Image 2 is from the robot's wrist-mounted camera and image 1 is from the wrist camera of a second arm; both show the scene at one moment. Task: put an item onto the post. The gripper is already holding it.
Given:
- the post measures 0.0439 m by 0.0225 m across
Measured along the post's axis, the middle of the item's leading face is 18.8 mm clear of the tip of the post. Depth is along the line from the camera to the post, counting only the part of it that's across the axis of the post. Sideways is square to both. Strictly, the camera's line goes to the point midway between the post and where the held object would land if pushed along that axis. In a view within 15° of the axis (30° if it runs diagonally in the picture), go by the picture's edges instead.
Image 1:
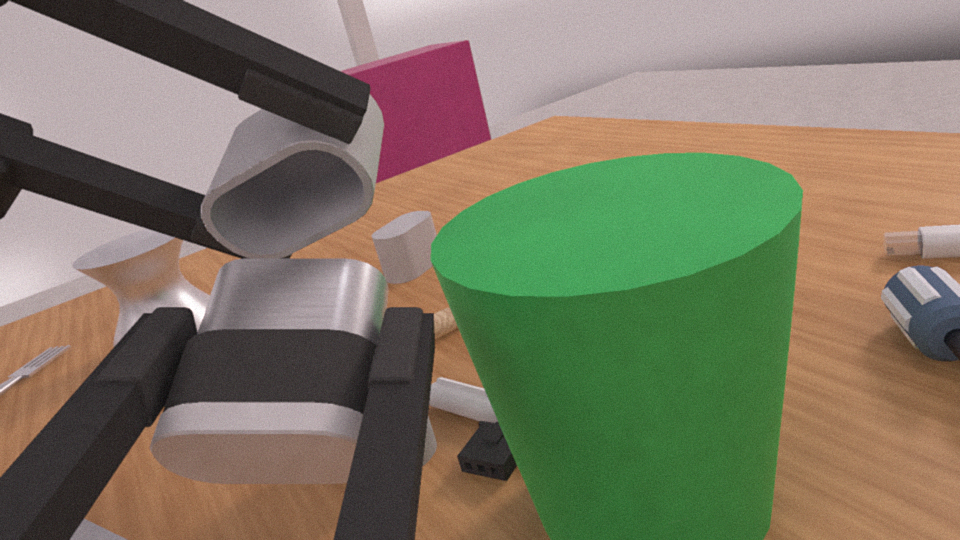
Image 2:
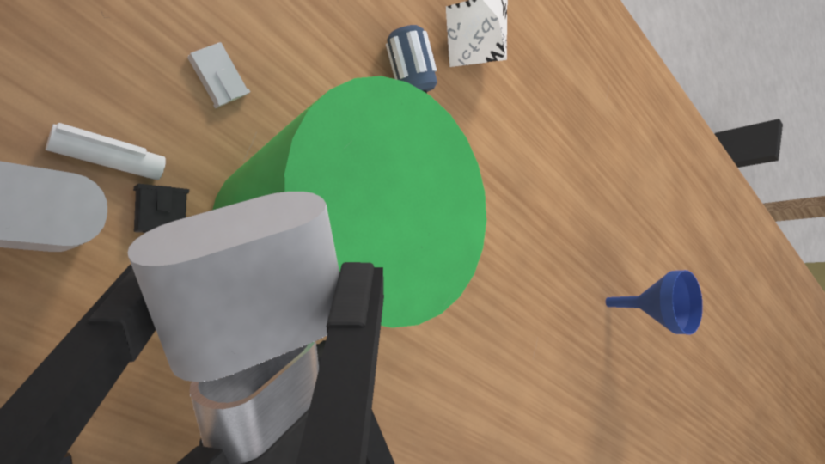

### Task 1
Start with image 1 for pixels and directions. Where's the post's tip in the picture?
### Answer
(304,287)
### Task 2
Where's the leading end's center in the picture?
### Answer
(286,205)
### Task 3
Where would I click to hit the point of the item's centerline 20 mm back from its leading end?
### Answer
(299,162)
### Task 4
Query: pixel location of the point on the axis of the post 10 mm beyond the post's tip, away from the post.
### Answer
(310,258)
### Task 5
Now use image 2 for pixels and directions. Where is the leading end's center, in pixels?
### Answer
(261,332)
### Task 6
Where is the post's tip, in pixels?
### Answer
(256,360)
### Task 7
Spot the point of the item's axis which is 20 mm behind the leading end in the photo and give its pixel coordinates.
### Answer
(244,271)
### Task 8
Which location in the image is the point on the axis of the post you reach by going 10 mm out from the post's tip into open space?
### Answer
(251,334)
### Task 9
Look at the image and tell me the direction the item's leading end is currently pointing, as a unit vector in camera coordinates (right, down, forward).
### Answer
[0.11, 0.90, 0.43]
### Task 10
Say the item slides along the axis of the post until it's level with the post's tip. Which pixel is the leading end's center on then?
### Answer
(270,383)
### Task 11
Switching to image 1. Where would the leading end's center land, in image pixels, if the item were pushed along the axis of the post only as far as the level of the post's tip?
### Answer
(272,258)
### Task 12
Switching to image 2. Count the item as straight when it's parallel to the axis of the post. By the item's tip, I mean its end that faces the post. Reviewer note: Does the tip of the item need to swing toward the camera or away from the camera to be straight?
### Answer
The tip needs to swing 3° away from the camera.
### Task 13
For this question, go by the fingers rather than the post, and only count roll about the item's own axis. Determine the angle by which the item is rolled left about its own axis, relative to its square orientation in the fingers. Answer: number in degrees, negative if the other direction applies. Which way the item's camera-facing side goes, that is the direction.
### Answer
-30
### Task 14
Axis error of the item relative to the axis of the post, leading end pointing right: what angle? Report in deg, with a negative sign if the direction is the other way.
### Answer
+5
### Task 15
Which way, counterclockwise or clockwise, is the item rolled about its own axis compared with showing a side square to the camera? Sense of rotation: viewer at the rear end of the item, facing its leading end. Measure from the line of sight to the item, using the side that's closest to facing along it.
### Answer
counterclockwise
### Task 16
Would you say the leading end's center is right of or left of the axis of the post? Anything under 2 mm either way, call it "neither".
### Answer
right
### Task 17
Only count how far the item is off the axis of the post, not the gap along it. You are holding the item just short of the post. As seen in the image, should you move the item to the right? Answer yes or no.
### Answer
No
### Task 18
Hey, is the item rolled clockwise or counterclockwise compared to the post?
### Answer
clockwise
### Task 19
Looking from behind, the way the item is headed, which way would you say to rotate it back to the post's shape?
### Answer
Counterclockwise.
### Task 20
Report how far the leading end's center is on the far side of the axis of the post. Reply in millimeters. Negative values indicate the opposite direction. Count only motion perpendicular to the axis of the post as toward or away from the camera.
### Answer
-12.3
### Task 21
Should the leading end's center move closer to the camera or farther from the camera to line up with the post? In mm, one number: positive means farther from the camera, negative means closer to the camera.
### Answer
+12.3
